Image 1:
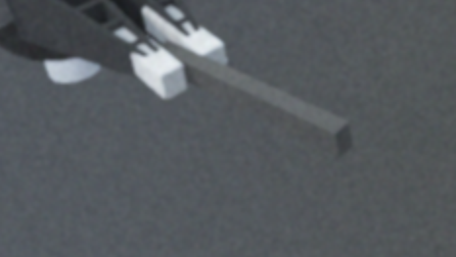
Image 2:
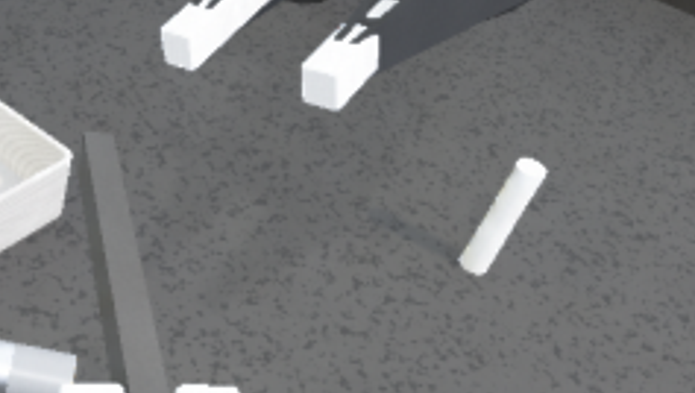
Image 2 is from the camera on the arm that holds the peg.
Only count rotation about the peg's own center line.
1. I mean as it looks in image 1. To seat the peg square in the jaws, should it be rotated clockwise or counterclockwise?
Clockwise
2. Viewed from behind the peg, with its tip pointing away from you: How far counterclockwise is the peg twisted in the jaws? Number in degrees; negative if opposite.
-6
